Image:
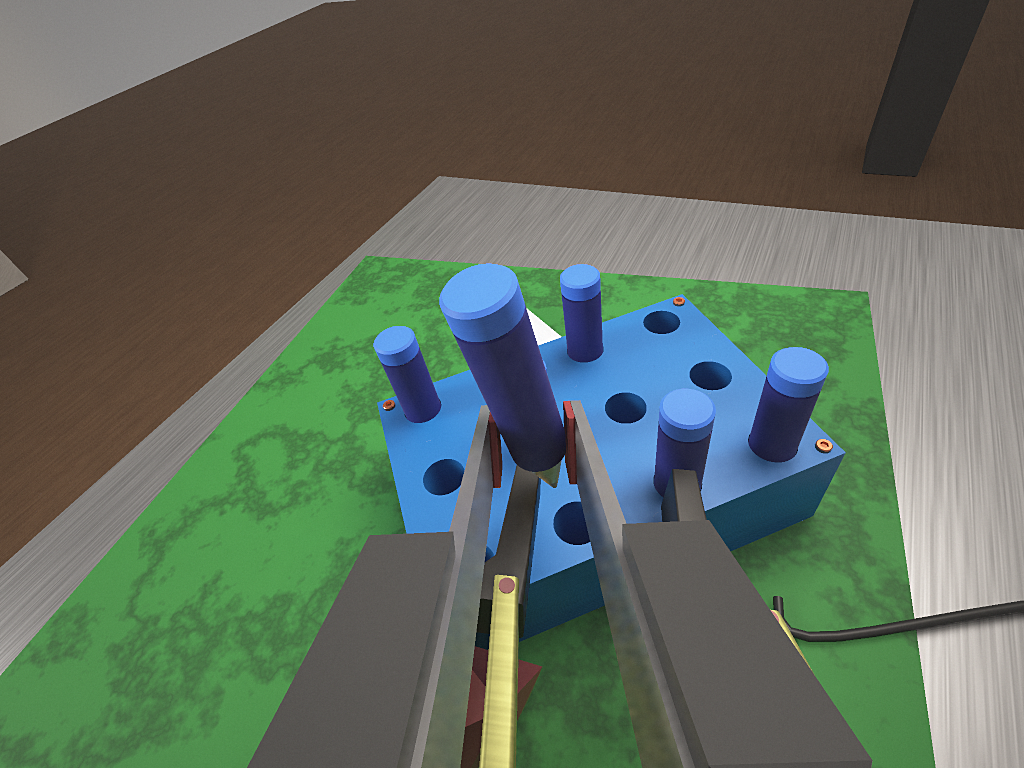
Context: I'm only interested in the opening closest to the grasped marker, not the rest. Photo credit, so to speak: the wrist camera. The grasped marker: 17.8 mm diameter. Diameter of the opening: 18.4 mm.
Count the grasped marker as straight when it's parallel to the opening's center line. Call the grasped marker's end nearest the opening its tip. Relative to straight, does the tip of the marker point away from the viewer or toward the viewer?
away

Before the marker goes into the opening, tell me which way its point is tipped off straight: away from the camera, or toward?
Away

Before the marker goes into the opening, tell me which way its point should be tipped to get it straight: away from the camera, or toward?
Toward

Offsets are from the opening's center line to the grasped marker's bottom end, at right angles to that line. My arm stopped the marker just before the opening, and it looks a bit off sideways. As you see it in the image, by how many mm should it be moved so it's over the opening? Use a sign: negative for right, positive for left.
-6.0 mm

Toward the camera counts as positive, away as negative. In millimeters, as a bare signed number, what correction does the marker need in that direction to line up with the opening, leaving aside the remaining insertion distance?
-2.2

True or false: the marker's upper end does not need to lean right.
false
